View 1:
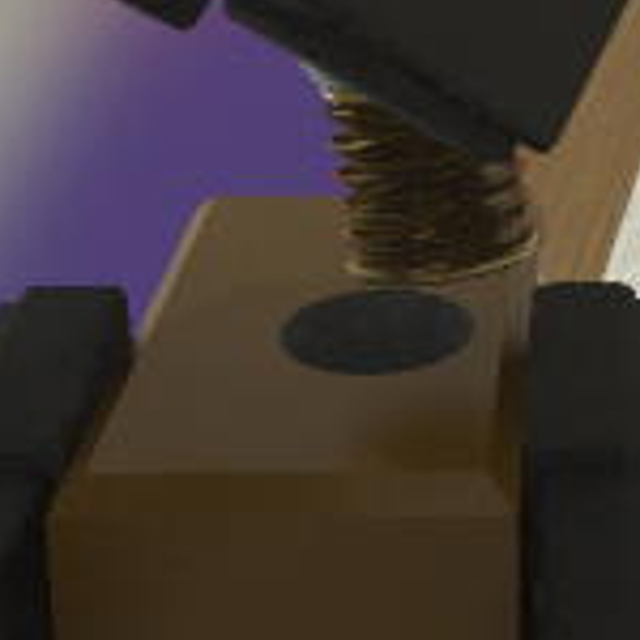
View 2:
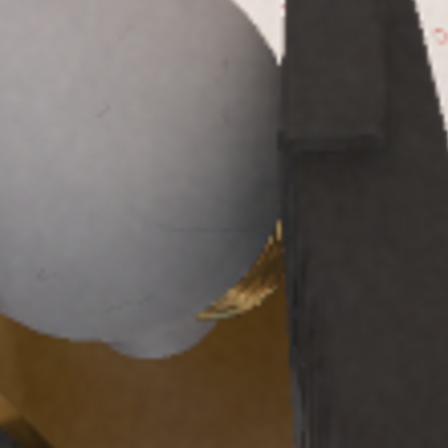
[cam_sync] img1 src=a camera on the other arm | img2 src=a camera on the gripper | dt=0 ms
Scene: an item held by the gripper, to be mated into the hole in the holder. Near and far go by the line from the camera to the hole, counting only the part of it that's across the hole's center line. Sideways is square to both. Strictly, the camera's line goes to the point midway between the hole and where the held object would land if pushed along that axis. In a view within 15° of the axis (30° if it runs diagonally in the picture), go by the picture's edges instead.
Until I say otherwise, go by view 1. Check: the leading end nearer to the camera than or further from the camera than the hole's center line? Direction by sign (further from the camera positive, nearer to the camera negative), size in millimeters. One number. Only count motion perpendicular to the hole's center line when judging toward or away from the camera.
-4
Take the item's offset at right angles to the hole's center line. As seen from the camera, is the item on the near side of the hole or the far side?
near
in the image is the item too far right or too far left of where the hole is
too far right
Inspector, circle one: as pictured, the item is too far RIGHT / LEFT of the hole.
Right
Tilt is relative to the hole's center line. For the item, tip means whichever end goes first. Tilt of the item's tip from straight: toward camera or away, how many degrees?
Toward, 9°
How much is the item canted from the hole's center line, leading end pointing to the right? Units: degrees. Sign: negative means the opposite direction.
6
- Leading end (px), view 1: (444, 260)
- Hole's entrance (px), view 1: (376, 330)
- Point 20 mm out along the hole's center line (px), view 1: (366, 30)
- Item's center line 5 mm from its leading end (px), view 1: (432, 181)
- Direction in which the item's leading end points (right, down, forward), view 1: [0.13, 0.99, 0.10]
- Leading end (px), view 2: (222, 245)
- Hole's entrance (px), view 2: (154, 279)
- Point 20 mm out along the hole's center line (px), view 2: (122, 212)
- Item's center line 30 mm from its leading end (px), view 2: (92, 130)
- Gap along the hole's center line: 6 mm
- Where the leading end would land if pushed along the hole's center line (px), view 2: (229, 265)
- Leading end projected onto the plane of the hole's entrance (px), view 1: (446, 356)
